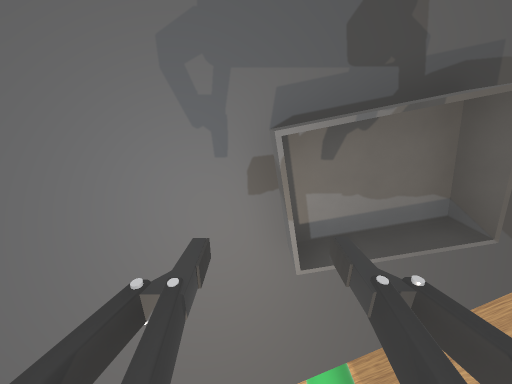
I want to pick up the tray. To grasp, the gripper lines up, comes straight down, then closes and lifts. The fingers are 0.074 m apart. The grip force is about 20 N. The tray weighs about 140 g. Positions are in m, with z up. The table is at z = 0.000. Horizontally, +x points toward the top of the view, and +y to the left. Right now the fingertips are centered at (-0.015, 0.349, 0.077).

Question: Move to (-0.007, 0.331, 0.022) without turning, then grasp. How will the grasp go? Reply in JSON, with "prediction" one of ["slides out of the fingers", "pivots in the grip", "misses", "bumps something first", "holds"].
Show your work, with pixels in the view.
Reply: Open fingertips: (243, 202) and (328, 201)
Their height above the table: 0.022 m
Way in: clear.
The fingers overlap it by 0.022 m from their tips.
Width at the pads: 0.006 m
Once gripped, the pads press on it head-on.
Weight: about 140 g
Center of mass: (375, 181), 0.081 m horizontally from the middle of where it's gripped
The pads can hold that.
Answer: {"prediction": "holds"}
